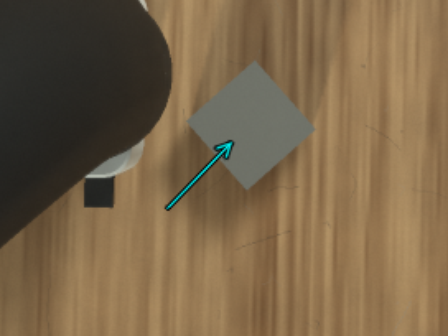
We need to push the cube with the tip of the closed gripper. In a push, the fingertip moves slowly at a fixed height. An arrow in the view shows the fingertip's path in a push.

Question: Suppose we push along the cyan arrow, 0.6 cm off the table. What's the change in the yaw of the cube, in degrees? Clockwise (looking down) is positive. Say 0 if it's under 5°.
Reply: 0
